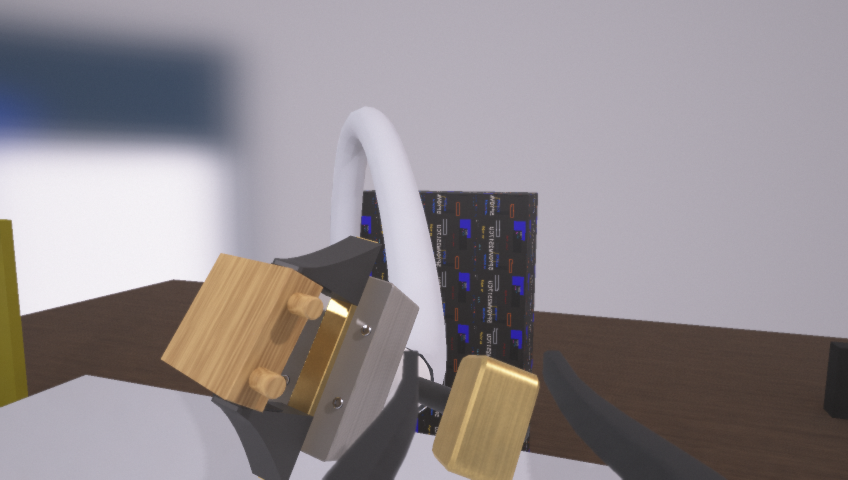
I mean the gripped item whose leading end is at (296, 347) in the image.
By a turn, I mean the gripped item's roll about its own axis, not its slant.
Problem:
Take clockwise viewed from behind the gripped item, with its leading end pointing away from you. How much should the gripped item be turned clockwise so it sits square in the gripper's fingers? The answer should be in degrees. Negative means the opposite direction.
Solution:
4
